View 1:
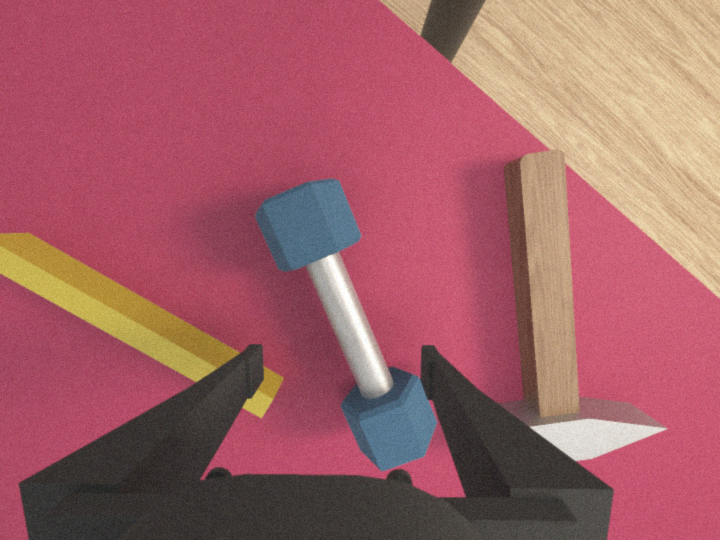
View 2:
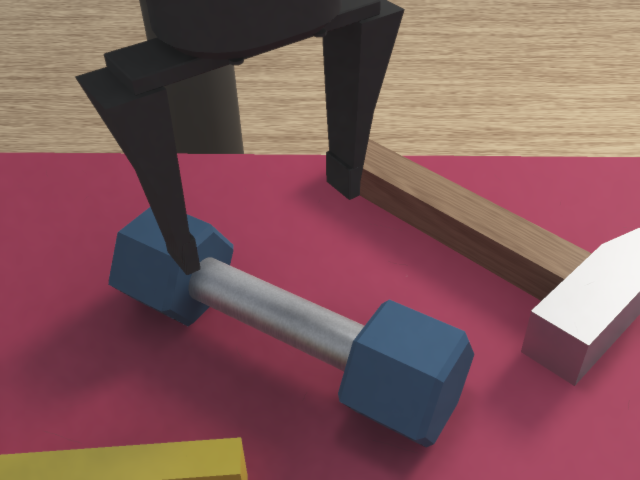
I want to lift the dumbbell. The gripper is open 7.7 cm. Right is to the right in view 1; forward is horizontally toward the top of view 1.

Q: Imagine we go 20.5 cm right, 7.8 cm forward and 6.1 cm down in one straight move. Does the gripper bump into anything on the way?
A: No.
